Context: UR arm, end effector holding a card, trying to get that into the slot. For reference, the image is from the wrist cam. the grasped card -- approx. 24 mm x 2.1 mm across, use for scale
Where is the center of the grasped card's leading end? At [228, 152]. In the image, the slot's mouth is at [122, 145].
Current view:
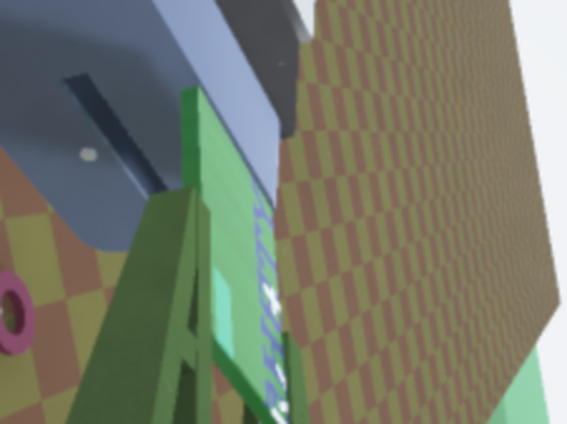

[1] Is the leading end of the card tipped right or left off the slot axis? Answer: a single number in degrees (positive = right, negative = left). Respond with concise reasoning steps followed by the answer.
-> Leading end at [228, 152]
30 mm back along its center line: [240, 368]
If it were straight, that would be at [210, 374]
The difference has a component of 28.5 px right
At about 9.56 px/mm, that's 28.5 / 9.56 = 3.0 mm
Its rear end leans asin(3.0 / 30) = 6° that way, so its leading end points left
So: -6
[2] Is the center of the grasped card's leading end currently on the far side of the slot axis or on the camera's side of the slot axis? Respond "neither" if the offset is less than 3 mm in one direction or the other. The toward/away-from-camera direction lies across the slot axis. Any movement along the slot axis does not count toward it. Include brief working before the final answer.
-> Leading end at [228, 152], slot at [122, 145]
Gap along the axis ≈ 3.1 mm
Pushed straight in, it lands at [230, 133]
Its miss has a component of 26.6 px towards the camera
Scale that way ≈ 5.32 px/mm
Offset = 26.6 / 5.32 = 5.0 mm
So: Camera's side
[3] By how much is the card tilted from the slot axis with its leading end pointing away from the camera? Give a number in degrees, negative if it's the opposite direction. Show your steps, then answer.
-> If it were straight, the card would be seen about 51° from end-on
It's seen about 48° from end-on
Its rear end leans 51 - 48 = 3° towards the camera, so its leading end points away from the camera
So: 3
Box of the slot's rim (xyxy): [62, 75, 176, 207]
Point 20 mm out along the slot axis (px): [103, 283]
